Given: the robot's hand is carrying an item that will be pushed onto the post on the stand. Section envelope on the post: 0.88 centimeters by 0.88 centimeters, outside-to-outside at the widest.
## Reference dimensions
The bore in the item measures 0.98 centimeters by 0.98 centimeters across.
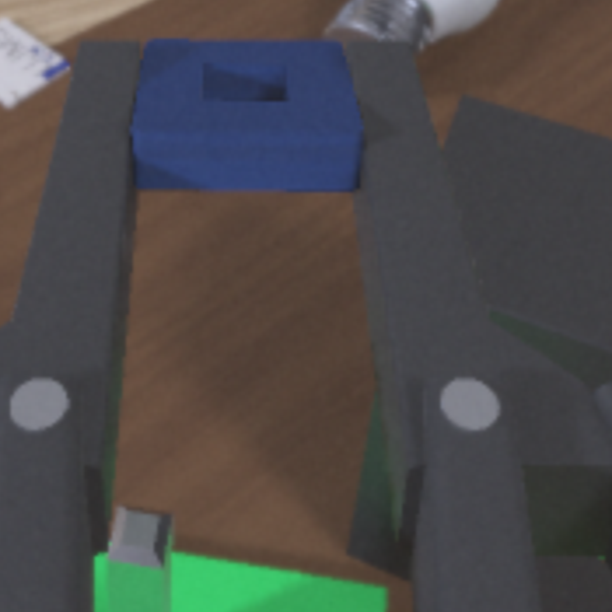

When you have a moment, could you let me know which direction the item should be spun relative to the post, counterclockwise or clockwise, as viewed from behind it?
Clockwise
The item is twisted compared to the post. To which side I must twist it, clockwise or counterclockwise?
Clockwise
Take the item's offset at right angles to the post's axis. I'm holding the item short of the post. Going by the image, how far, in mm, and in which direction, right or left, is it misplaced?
12 mm, right
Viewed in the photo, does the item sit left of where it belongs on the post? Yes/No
No
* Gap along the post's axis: 0.087 m
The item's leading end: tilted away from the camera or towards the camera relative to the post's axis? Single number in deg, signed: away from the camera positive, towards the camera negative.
-18
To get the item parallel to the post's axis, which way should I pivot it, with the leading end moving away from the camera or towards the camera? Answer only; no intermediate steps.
Away
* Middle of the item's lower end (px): (244, 138)
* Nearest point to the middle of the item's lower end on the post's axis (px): (136, 128)
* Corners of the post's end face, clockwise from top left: (127, 510), (159, 516), (153, 549), (120, 543)
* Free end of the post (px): (140, 529)
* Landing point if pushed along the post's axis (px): (219, 538)
